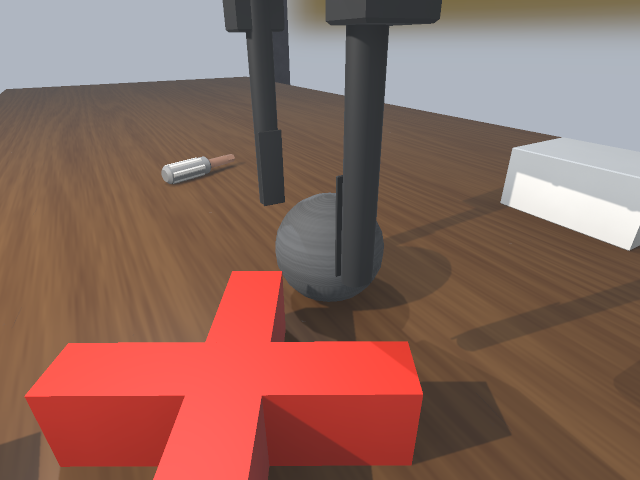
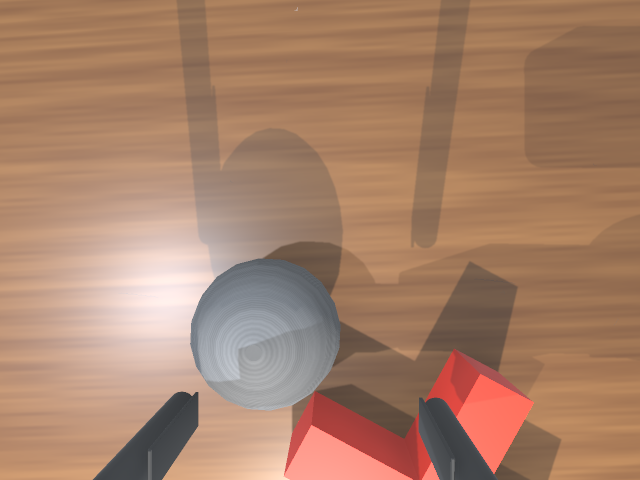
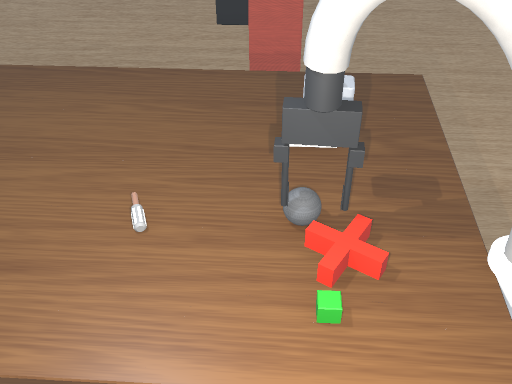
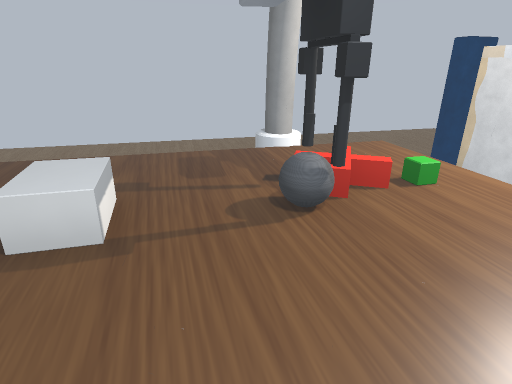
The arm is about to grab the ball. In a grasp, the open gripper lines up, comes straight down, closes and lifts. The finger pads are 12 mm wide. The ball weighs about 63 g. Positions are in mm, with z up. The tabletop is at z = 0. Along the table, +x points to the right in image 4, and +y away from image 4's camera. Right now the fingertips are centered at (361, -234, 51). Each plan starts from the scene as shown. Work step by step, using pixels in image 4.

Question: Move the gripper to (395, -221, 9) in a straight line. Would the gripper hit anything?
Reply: Path of the gripper's tip: (321, 154) to (344, 186)
Height above the table: 51 mm to 9 mm
After 25 mm, a finger hits the cross-shaped block at (319, 156).
Answer: Yes.

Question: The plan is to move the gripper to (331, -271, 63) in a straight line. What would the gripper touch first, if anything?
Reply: Path of the gripper's tip: (321, 154) to (298, 151)
Height above the table: 51 mm to 63 mm
Nothing is in the way.
Answer: Nothing
